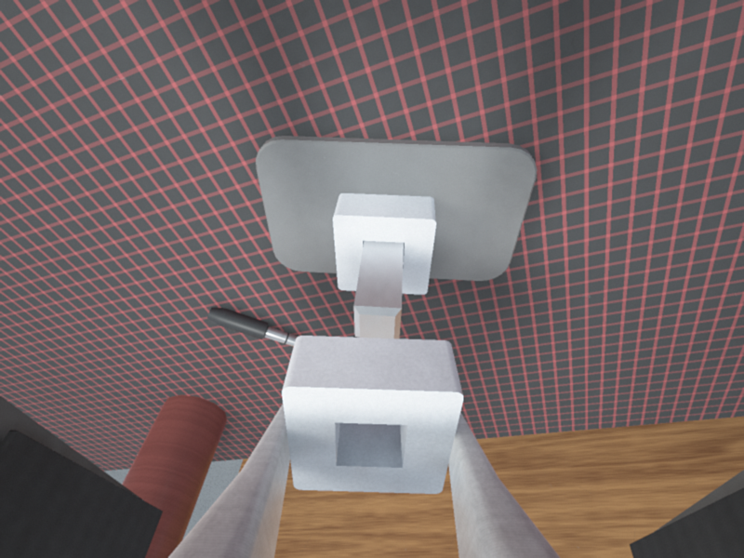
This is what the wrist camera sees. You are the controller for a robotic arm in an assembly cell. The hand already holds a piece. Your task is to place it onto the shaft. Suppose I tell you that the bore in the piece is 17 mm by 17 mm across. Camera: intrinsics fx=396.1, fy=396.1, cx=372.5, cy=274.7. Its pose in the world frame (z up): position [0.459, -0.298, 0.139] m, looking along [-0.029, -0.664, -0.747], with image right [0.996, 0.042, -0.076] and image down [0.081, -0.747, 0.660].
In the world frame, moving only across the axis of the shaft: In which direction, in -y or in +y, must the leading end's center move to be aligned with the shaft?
-y
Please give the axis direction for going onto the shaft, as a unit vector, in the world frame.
[0.00, 0.00, -1.00]
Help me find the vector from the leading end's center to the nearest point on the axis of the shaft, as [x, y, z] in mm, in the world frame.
[-0.1, -5.8, 0.0]
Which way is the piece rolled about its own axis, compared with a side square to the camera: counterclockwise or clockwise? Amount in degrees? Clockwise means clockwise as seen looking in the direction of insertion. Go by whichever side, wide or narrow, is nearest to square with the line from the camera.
clockwise, 1°
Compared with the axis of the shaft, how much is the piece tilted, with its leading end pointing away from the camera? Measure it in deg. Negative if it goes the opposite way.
10
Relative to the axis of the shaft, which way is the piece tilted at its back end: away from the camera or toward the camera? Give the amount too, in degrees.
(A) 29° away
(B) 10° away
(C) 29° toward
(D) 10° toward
D
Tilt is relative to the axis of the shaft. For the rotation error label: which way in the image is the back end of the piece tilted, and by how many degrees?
Right, 3°
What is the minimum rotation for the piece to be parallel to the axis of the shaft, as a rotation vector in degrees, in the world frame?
[10, -3, 0]
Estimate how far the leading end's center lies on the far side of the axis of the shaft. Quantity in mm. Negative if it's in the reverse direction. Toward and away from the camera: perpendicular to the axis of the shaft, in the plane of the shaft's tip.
-5.8
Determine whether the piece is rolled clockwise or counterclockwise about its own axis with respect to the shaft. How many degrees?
clockwise, 1°
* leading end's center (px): (371, 391)
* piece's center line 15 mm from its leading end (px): (370, 438)
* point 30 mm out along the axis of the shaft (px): (369, 406)
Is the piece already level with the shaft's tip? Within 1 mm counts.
no
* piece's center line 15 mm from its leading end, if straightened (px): (366, 443)
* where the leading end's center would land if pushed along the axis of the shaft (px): (378, 315)
